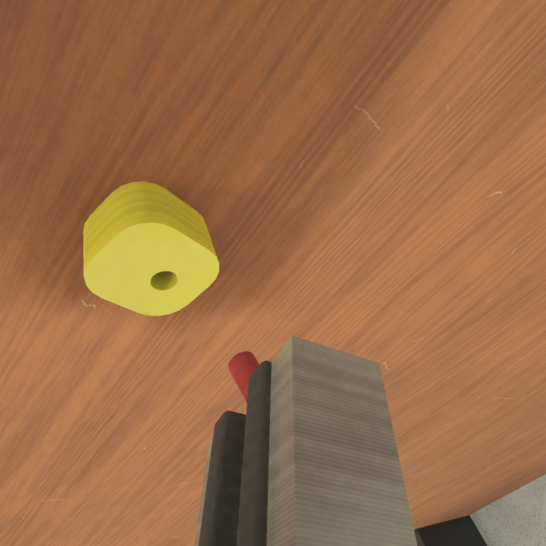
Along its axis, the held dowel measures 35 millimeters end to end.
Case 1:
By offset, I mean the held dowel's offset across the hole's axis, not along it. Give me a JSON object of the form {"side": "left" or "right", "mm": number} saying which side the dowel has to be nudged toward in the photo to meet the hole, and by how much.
{"side": "left", "mm": 11.7}
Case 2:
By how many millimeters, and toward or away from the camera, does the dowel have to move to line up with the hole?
3.8 mm toward the camera.
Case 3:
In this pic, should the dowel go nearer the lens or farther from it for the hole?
Nearer
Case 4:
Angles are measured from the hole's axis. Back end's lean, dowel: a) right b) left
a
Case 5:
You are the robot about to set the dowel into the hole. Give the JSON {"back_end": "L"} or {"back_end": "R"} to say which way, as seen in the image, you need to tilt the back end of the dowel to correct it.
{"back_end": "L"}
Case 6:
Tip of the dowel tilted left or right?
Left
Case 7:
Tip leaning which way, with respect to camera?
Away from the camera.
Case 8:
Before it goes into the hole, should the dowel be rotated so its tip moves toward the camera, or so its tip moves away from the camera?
It should be rotated so its tip moves toward the camera.
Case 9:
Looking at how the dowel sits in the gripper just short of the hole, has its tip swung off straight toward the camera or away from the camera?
Its tip has swung 11° away from the camera.
